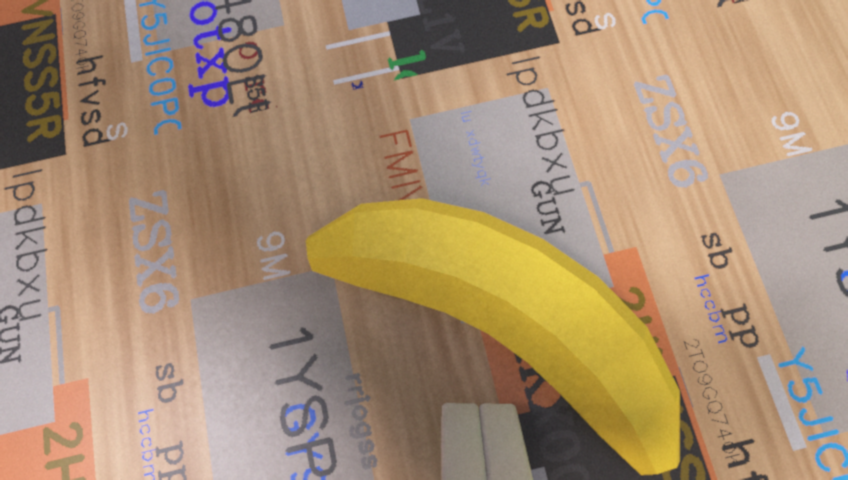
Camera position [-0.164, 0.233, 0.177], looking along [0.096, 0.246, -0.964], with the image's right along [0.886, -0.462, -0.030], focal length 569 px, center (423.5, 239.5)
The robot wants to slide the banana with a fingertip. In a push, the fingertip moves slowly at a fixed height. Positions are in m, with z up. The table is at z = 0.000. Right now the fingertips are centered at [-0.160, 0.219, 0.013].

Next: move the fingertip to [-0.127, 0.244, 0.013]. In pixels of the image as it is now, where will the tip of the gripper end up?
[535, 300]

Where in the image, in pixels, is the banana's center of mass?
[507, 300]

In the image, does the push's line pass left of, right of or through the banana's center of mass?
Right of it

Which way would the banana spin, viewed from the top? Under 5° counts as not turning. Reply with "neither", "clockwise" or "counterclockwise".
counterclockwise

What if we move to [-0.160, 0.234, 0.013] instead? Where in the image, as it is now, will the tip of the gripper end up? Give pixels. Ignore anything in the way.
[452, 386]

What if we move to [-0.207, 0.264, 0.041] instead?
[218, 361]
